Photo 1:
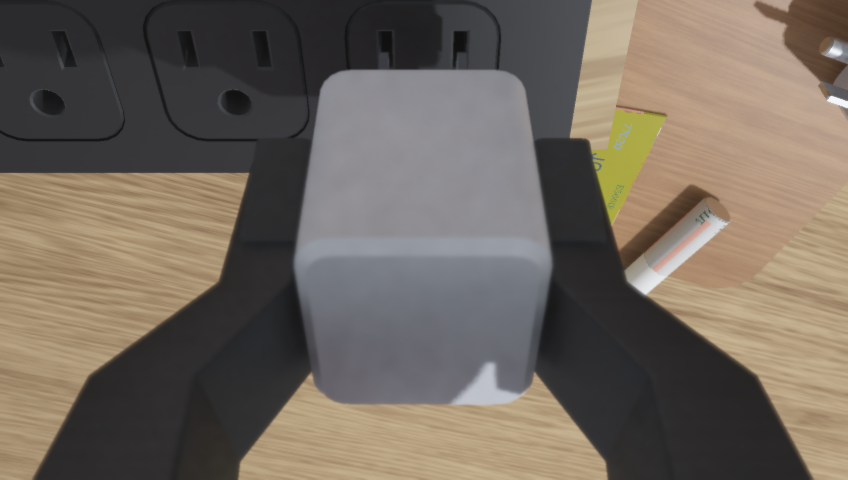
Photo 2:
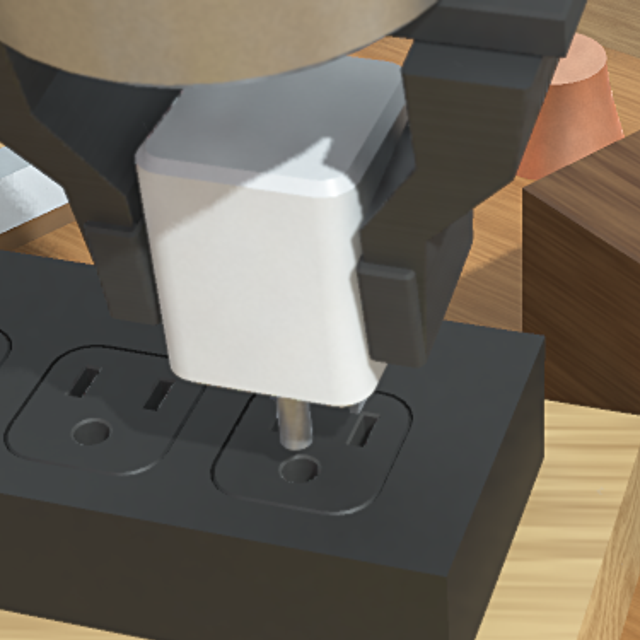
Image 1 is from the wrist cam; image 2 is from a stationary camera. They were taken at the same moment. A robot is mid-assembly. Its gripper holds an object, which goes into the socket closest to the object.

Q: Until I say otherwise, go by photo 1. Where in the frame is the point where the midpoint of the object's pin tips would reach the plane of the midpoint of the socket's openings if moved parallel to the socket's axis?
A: (422, 76)
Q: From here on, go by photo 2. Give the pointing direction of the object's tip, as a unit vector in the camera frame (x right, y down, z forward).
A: [0.02, 0.72, 0.69]
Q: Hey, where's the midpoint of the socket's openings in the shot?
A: (313, 443)
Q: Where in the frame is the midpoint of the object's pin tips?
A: (310, 416)
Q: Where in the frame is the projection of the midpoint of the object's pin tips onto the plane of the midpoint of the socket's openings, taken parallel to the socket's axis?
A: (313, 443)
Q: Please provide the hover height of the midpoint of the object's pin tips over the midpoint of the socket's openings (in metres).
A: 0.0054 m
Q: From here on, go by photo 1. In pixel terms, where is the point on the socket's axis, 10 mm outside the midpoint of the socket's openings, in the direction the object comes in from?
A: (422, 109)
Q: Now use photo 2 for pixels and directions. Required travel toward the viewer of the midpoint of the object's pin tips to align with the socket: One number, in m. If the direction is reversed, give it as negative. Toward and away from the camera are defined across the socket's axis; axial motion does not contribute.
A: 0.0000
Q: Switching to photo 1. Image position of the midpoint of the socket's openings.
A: (422, 76)
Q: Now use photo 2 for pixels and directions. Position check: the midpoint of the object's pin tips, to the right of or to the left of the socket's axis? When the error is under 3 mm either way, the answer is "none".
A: none
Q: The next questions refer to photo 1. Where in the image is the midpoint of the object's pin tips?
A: (422, 93)
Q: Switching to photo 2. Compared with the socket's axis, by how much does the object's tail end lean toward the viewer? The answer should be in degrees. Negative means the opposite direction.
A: 0
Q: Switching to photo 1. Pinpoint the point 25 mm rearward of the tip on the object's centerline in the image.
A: (422, 190)
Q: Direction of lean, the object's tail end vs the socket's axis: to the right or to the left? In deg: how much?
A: 0°
